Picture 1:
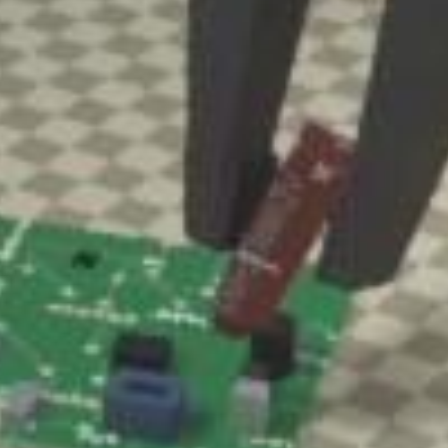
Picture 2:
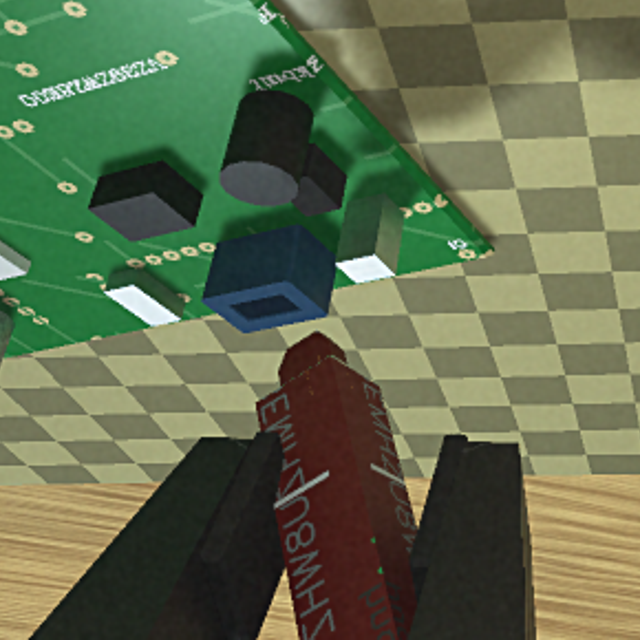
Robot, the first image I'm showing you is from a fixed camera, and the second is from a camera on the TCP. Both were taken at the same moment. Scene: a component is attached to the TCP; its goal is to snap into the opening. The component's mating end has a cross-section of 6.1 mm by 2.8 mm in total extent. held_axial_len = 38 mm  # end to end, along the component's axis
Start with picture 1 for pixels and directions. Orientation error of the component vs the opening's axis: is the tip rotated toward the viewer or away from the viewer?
away
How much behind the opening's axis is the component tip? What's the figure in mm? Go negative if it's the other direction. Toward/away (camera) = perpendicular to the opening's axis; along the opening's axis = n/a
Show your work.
Picture 1: tip at (225, 332), opening at (146, 387)
Picture 2: tip at (306, 342), opening at (265, 308)
Let g be the gap along the axis, d the offset away from picture 1's camera, and s the offset to the right in picture 1
s ≈ 11.7 mm
In picture 1 it looks 8.8 mm out along the axis: 0.83 g + 0.55 d - 0.01 s = 8.8
In picture 2 it looks 2.7 mm out along the axis: 0.88 g - 0.28 d - 0.38 s = 2.7
Solving: g = 9.0 mm, d = 2.7 mm
Final answer: 2.7
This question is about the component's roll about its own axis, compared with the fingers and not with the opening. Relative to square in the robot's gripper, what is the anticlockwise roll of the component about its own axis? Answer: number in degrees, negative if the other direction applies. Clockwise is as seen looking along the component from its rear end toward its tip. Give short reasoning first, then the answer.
Across its tip, its midline runs from (214, 327) to (236, 337)
Square in the fingers, that would run from (216, 324) to (235, 339)
So it's rolled about 22° anticlockwise
Final answer: 22
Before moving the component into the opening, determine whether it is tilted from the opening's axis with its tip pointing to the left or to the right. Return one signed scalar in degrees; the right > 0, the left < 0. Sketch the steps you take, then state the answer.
Tip at (225, 332)
30 mm back along its center line: (306, 188)
If it were straight, that would be at (235, 159)
The difference has a component of 72.2 px to the right
At about 6.92 px/mm, that's 72.2 / 6.92 = 10.4 mm
Its rear end leans asin(10.4 / 30) = 20° that way, so its tip points to the left
Final answer: -20
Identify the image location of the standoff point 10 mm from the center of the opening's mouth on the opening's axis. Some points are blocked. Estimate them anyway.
(148, 332)
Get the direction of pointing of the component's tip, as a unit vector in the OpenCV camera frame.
[-0.30, 0.67, 0.68]
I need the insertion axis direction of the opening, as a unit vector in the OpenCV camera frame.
[0.03, 0.82, 0.57]
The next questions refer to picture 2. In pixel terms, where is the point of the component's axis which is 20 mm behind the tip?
(346, 517)
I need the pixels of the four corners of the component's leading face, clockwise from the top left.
(286, 349), (317, 329), (327, 336), (296, 355)
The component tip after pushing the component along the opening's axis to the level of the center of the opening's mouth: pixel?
(321, 267)
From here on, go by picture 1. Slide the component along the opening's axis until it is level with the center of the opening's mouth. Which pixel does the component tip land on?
(222, 380)
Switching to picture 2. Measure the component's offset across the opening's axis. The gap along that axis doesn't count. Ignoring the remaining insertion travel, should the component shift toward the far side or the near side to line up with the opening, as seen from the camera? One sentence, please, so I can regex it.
It should shift toward the far side.
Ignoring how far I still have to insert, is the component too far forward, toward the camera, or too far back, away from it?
It's too far forward.
